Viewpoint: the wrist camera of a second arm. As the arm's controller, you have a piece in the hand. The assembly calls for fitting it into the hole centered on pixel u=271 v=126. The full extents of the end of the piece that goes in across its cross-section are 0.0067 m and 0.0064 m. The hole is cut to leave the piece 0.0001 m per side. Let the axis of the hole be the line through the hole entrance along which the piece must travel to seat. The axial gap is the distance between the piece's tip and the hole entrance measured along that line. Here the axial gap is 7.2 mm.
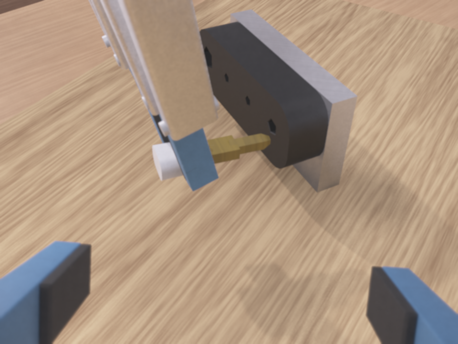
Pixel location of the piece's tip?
(269, 139)
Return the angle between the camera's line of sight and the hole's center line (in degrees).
64.2
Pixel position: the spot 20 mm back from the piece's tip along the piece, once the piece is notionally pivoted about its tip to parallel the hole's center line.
(226, 153)
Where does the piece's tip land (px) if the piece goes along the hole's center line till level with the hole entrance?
(283, 135)
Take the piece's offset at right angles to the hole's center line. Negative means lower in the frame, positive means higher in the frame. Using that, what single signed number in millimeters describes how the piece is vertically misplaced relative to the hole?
-5.0 mm
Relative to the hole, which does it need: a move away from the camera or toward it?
away
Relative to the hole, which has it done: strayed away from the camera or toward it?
toward
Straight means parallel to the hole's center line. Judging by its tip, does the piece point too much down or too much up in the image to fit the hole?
down
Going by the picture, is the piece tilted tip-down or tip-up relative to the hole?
tip-down
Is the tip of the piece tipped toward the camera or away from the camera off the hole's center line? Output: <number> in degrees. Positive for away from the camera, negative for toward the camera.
-4.3
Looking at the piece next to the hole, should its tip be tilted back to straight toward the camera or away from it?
Its tip should be tilted back away from the camera.
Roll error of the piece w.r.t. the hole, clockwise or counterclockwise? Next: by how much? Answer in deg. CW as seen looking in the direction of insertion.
Unclear from this view: somewhere between 8.0° clockwise and 21.0° counterclockwise. A closer look or another angle would help.
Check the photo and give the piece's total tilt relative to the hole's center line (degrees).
6.9
